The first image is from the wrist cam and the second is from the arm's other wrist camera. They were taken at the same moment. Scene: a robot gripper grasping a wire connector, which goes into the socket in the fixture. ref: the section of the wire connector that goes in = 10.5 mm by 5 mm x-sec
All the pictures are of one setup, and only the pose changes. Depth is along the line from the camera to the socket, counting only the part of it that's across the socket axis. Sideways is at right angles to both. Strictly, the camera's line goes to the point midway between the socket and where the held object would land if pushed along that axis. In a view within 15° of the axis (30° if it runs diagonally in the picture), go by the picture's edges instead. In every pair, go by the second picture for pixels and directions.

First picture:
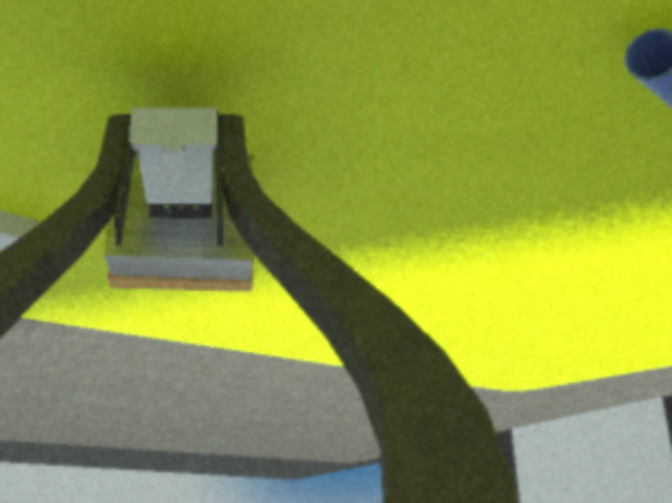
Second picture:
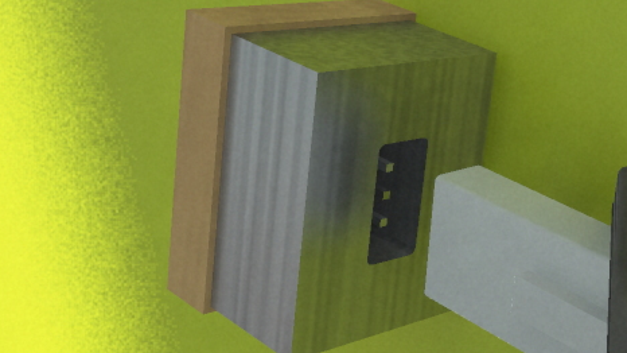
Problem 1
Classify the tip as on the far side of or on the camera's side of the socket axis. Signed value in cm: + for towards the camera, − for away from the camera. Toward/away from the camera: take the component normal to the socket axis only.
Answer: 0.01

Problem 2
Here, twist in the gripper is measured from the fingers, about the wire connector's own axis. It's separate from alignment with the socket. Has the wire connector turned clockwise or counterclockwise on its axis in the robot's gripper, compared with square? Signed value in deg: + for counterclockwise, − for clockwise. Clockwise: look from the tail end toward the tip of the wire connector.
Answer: 0

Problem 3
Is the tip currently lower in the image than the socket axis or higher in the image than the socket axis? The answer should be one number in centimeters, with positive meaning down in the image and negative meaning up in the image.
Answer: 0.00

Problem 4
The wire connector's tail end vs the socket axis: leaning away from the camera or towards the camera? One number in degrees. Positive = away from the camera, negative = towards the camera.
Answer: 0

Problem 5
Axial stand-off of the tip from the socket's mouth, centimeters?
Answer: 0.68 cm

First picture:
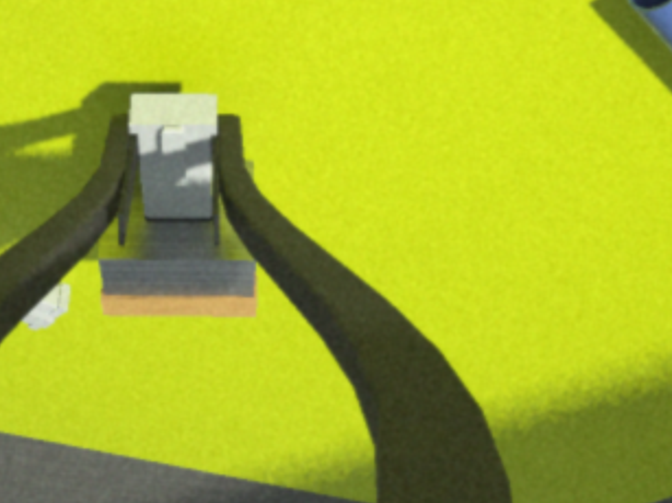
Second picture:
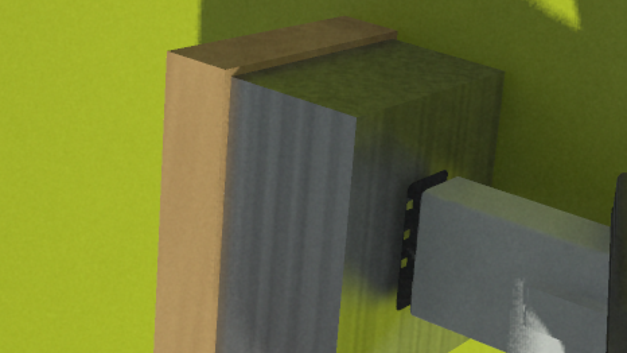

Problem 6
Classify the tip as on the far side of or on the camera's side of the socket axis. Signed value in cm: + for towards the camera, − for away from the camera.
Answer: 0.01

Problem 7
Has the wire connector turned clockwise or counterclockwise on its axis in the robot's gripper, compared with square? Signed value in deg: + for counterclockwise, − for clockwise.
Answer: -1

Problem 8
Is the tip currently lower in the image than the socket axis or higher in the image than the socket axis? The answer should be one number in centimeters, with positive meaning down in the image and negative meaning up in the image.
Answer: 0.01

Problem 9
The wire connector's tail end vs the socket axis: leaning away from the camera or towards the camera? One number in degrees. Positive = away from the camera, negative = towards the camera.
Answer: 0

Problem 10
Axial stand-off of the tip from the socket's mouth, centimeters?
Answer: 0.11 cm

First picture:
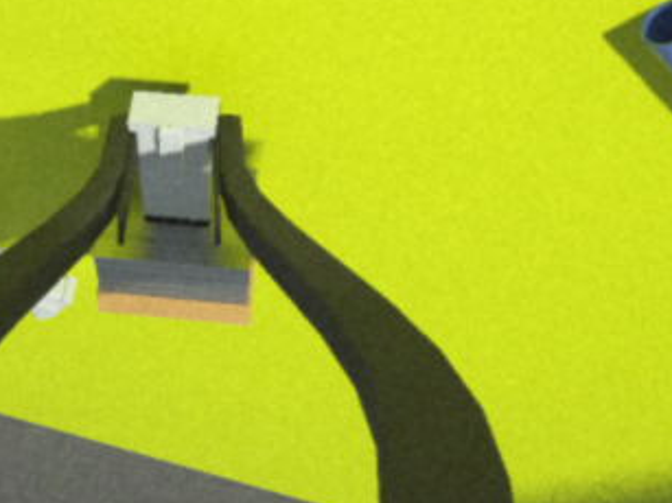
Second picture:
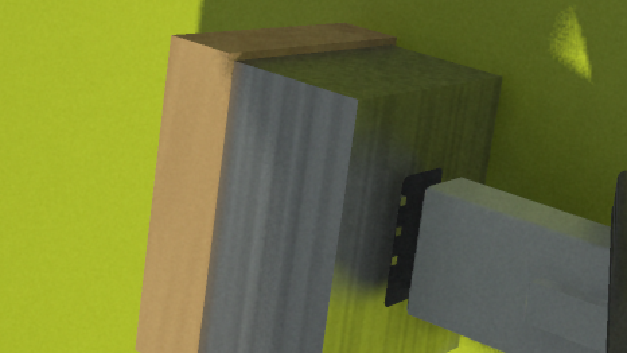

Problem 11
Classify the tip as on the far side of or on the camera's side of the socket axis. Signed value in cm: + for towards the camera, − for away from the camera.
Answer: -0.01

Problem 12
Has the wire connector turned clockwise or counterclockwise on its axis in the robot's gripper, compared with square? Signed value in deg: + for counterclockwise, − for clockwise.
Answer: -6

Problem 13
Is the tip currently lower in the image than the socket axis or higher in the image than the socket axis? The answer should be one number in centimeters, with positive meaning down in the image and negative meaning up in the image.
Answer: 0.00

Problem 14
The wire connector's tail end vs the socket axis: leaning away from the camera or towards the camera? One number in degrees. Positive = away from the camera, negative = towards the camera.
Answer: 0

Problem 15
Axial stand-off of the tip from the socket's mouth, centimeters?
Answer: 0.18 cm

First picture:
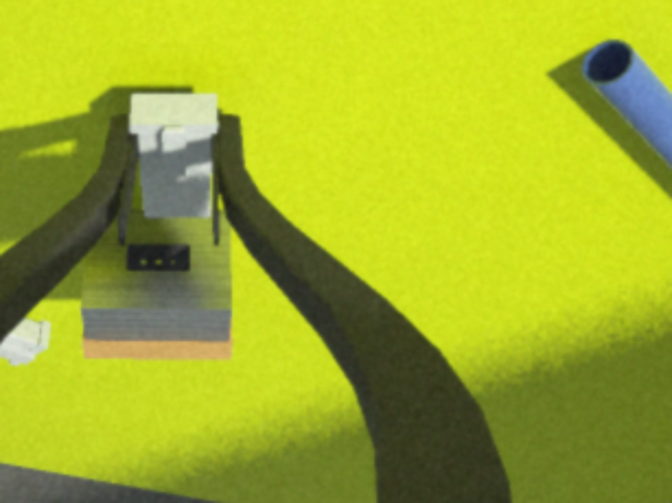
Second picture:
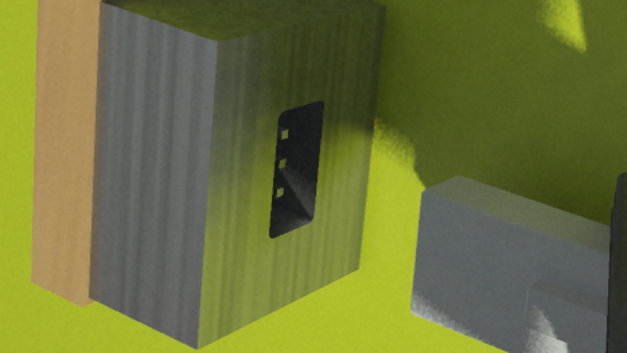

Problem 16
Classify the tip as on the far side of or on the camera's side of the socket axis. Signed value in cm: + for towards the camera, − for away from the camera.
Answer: -0.39

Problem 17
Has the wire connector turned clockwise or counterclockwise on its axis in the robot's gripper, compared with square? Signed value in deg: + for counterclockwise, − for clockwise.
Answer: 0

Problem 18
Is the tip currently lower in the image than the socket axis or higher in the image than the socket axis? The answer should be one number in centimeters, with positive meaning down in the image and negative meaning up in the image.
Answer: 0.15

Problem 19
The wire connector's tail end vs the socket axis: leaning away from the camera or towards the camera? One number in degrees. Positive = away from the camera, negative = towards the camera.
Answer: -1

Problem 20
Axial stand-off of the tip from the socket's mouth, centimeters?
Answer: 1.18 cm

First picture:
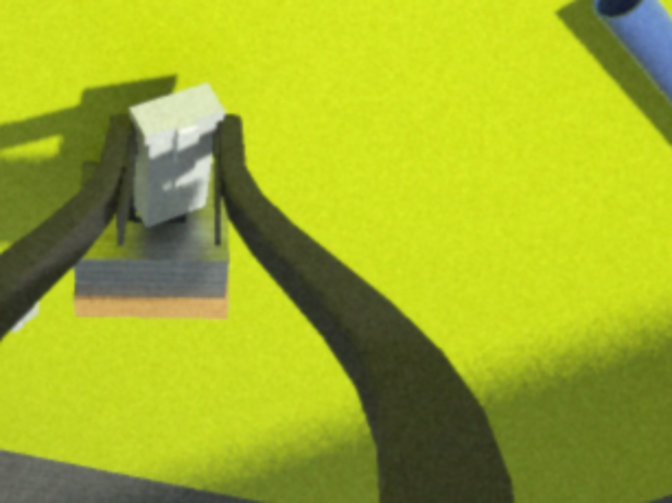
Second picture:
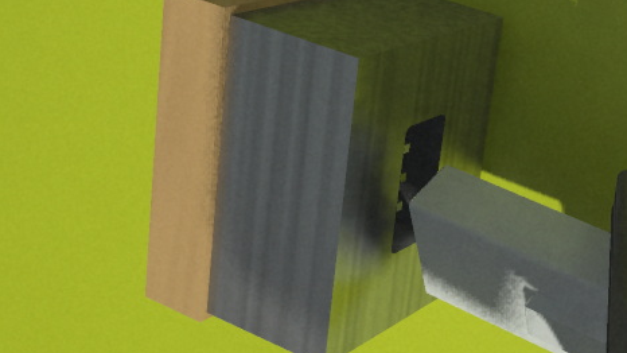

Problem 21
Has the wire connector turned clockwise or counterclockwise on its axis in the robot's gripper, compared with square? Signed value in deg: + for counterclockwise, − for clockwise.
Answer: 26

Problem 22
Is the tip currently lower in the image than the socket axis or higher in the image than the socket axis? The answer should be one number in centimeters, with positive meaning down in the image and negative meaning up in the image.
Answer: 0.28

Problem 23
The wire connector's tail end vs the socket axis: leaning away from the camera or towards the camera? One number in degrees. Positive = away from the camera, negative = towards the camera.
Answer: 0

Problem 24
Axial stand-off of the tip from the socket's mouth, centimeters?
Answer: 0.26 cm

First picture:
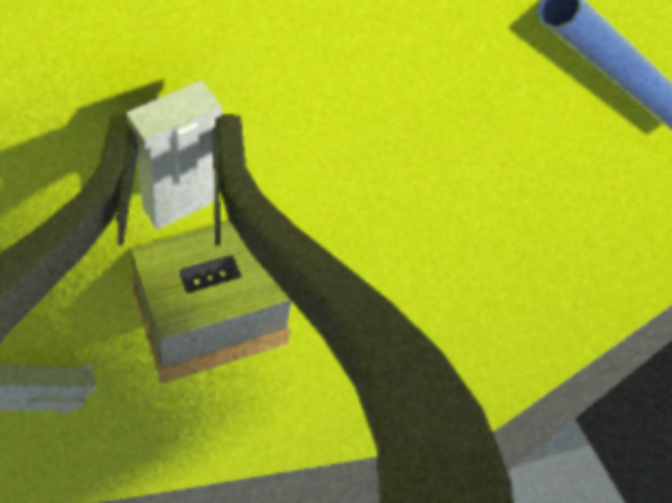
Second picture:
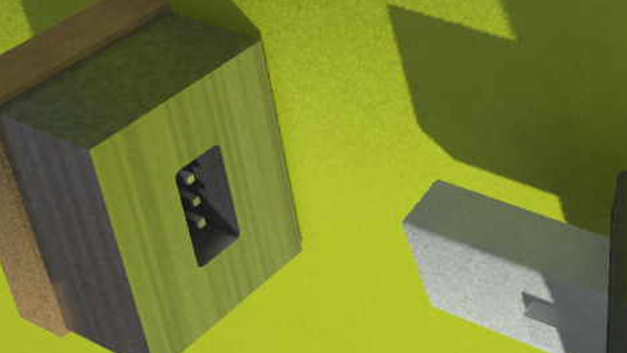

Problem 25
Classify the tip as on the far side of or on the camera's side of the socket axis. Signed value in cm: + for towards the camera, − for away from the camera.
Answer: 0.40

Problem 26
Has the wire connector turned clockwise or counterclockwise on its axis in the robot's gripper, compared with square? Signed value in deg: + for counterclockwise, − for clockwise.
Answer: 30

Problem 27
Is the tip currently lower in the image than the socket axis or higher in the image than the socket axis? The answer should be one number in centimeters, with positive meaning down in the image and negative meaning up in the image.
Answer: -0.40

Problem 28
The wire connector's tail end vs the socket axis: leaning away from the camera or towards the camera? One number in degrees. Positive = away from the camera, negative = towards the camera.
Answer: 0

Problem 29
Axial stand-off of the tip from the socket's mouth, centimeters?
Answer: 2.52 cm
